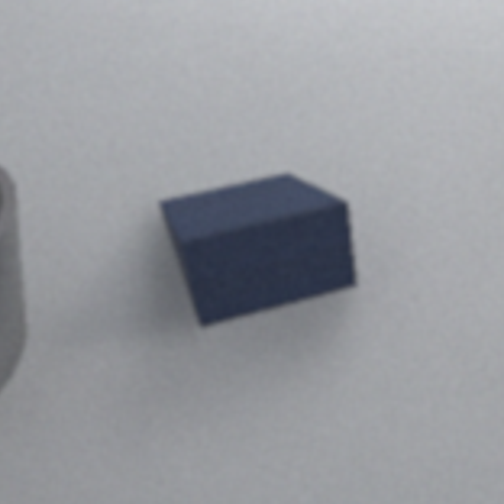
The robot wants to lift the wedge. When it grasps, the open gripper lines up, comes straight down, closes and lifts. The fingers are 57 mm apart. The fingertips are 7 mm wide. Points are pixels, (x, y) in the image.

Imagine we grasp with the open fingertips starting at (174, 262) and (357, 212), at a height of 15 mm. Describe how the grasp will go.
It's held firmly, and lifts cleanly.
